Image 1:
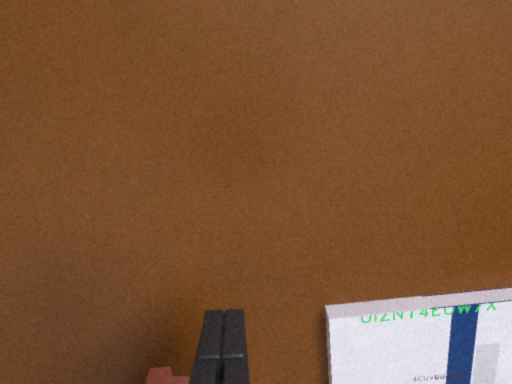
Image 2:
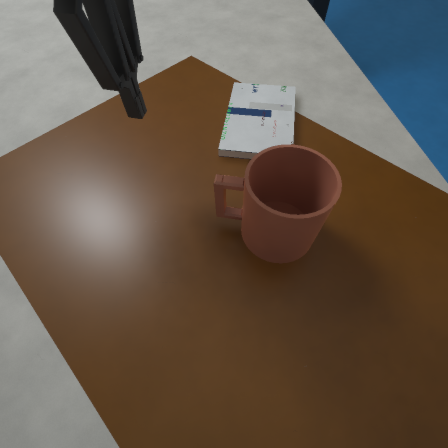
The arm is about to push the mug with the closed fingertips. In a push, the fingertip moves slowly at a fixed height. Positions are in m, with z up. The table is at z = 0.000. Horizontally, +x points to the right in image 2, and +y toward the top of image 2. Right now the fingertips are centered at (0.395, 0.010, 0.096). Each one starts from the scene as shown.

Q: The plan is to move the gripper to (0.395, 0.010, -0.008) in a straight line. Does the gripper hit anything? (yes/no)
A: yes

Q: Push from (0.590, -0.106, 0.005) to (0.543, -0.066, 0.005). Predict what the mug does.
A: It slides, and turns counterclockwise by about 25° (seen from above).

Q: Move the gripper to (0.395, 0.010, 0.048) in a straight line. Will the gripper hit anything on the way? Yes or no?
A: No

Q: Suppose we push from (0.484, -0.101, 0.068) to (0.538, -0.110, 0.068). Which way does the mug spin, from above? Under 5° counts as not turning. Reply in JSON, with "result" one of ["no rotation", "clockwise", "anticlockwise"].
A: {"result": "anticlockwise"}

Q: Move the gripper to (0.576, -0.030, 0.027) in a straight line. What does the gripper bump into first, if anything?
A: The mug

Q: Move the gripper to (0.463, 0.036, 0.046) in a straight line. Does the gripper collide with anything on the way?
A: No

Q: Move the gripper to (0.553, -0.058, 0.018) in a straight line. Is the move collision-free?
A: No.
